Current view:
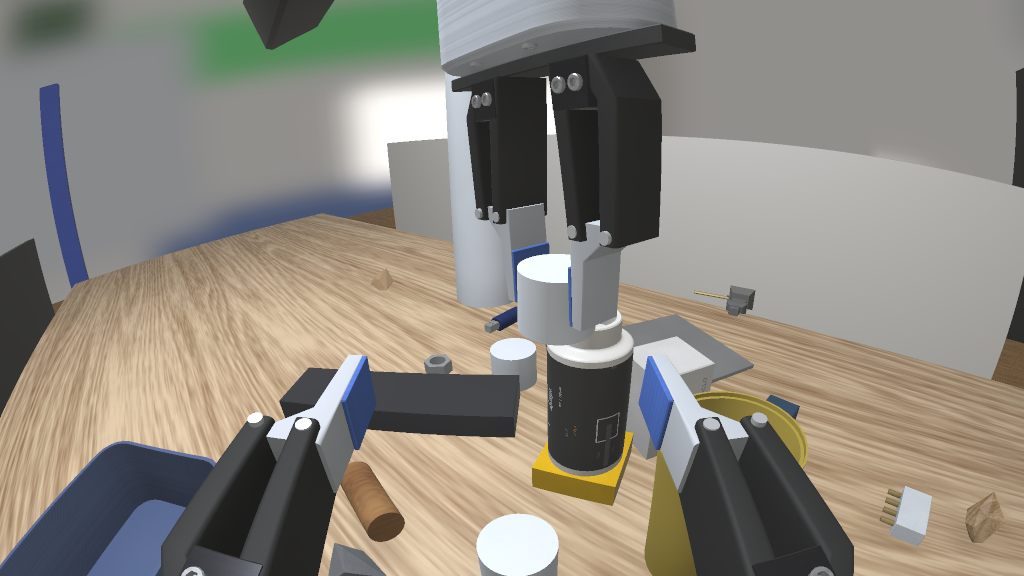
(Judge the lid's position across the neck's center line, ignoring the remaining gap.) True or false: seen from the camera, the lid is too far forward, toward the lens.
True
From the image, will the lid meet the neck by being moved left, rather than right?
No
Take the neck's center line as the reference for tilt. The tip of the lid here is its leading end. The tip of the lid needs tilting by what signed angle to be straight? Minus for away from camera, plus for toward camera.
+2°
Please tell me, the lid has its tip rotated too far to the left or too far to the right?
Too far to the left.
